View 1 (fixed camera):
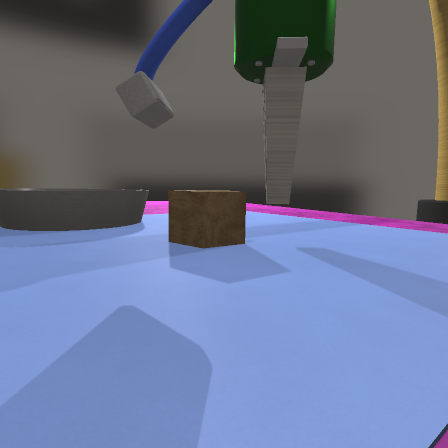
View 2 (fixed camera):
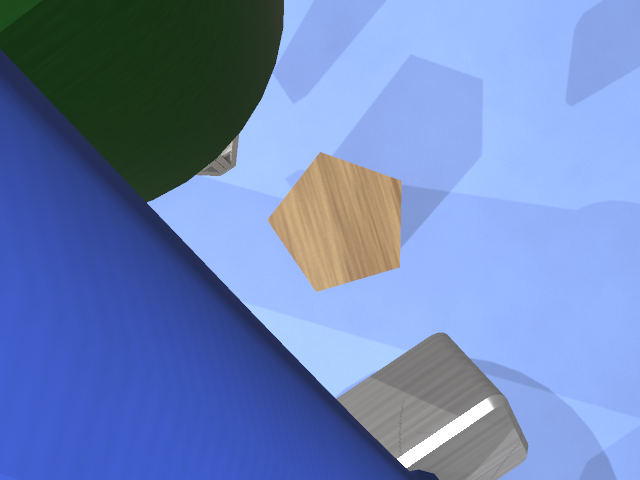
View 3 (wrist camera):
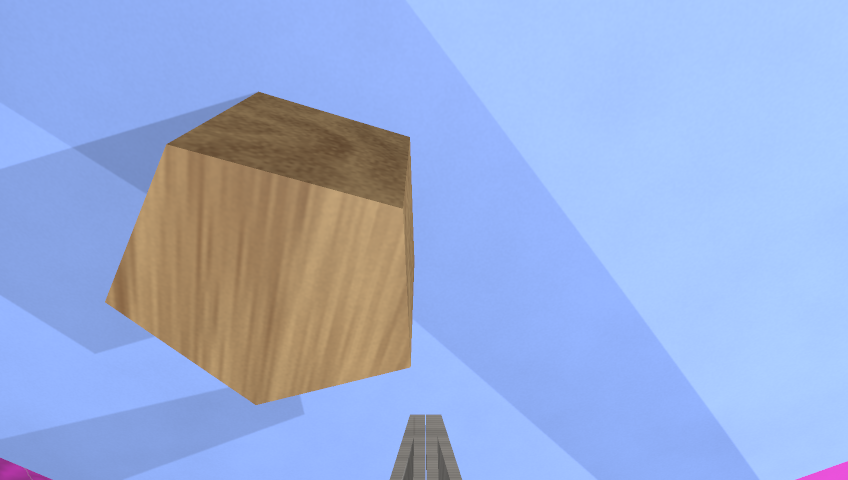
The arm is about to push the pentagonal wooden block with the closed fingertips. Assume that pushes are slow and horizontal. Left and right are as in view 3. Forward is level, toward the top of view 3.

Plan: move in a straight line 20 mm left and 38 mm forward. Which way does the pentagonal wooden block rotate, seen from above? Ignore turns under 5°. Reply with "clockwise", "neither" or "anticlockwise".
neither

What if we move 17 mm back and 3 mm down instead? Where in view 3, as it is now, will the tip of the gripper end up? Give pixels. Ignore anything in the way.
[425, 462]
